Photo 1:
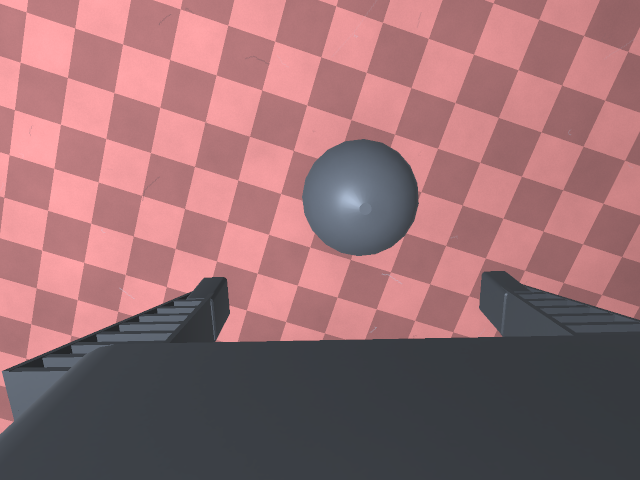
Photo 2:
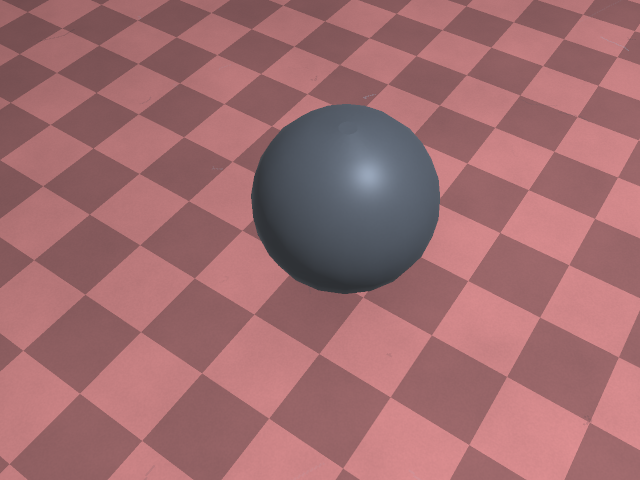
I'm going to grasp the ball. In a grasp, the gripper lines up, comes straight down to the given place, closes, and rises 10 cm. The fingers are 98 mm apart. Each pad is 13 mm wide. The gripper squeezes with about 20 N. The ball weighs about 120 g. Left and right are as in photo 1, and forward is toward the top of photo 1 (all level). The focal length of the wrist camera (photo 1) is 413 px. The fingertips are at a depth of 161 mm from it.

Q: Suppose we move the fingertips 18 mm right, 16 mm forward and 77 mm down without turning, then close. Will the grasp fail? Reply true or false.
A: true

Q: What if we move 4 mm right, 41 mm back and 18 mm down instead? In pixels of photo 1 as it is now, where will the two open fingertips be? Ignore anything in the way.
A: (250, 364) and (464, 360)

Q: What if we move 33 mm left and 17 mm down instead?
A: (162, 280) and (389, 275)
